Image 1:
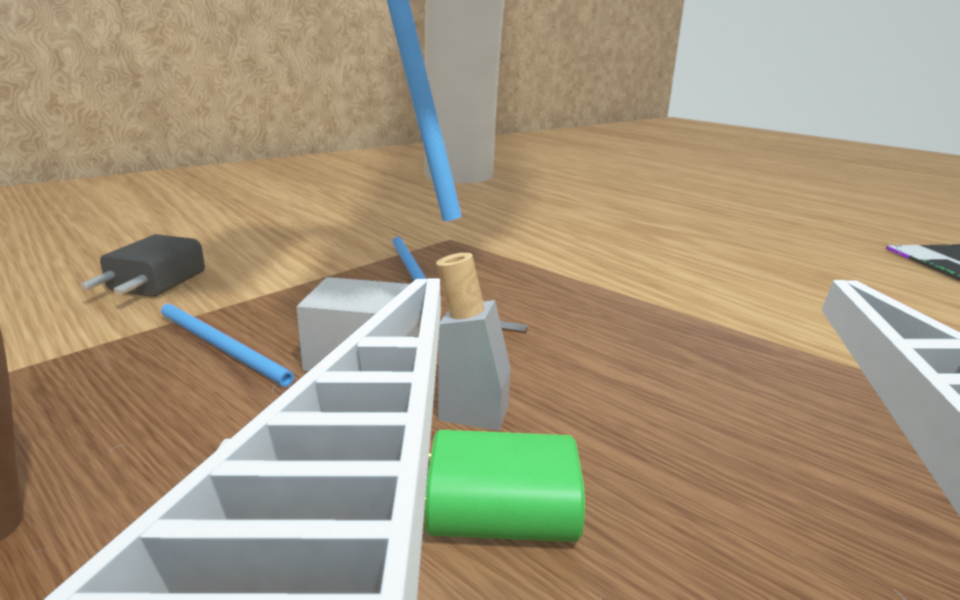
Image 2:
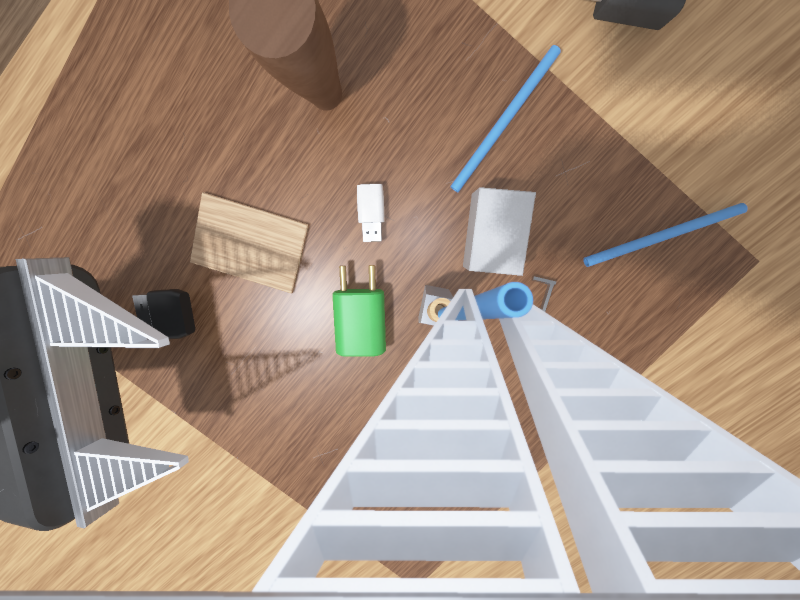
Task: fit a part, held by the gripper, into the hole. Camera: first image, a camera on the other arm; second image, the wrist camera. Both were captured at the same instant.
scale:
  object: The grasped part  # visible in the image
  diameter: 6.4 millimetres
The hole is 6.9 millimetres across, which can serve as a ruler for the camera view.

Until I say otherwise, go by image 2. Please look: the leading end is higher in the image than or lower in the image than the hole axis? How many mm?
Lower, 2.6 mm
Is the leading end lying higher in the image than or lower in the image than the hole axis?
Lower
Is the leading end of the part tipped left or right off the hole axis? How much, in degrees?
0 degrees
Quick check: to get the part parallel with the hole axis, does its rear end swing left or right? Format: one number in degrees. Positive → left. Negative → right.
0
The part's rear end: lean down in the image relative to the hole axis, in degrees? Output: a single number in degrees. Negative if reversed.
0
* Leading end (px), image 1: (452, 217)
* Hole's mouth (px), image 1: (454, 259)
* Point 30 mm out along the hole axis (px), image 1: (432, 169)
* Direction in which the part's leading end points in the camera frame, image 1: [0.22, 0.92, 0.33]
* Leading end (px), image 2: (444, 314)
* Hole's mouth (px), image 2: (441, 310)
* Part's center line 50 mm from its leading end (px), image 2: (466, 310)
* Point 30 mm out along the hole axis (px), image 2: (450, 307)
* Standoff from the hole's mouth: 13.7 mm
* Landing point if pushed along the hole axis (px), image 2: (441, 315)
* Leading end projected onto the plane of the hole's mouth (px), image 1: (461, 257)
